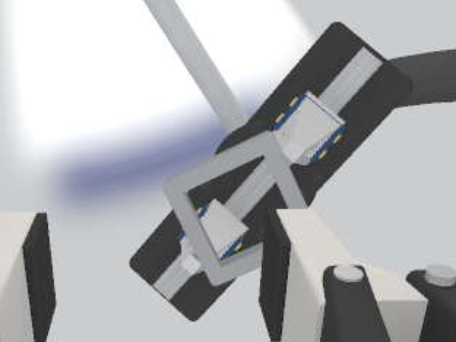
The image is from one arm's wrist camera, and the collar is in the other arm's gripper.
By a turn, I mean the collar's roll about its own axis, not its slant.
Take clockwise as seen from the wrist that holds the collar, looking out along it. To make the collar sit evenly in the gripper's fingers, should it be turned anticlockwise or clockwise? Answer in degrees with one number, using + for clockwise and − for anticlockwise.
24
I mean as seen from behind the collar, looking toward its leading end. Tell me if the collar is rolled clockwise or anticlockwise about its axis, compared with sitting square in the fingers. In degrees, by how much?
24 degrees anticlockwise
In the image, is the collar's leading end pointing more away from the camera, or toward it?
Toward
